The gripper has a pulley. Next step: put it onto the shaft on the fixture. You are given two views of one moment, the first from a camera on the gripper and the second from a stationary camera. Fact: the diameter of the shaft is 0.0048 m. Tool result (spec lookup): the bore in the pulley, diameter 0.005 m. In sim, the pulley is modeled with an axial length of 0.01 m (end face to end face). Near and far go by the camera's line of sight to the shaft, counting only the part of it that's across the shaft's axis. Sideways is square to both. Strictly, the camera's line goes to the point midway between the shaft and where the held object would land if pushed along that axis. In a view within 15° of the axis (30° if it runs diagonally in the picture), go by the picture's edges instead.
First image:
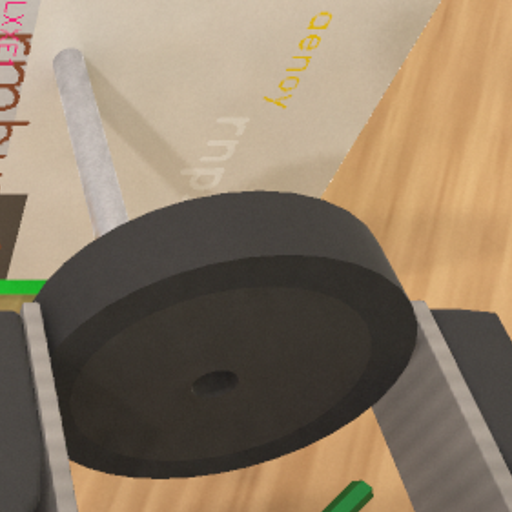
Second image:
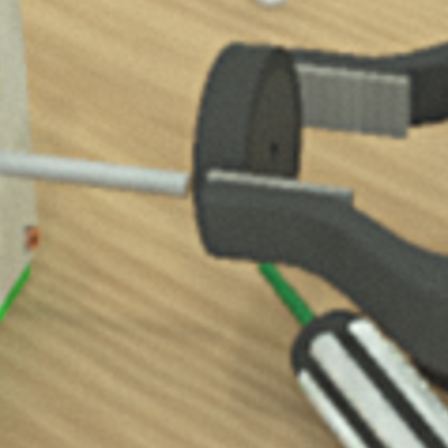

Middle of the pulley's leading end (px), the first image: (192, 318)
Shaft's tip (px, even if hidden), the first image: (133, 313)
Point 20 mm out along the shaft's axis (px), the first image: (169, 451)
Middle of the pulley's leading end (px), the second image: (222, 150)
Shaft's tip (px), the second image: (188, 186)
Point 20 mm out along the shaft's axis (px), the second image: (293, 199)
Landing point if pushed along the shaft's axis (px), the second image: (193, 147)
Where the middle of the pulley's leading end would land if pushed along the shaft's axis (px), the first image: (181, 281)
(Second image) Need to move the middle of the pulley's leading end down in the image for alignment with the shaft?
Yes
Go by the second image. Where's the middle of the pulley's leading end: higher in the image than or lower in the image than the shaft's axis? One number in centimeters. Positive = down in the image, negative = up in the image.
-0.73
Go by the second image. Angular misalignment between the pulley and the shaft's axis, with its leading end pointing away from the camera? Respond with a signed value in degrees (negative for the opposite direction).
1
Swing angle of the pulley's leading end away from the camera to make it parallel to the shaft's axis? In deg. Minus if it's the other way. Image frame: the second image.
-1
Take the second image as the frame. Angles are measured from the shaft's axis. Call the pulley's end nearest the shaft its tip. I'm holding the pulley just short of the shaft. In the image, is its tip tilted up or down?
Down
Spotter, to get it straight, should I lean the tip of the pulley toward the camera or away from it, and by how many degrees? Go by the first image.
Toward the camera, 2°
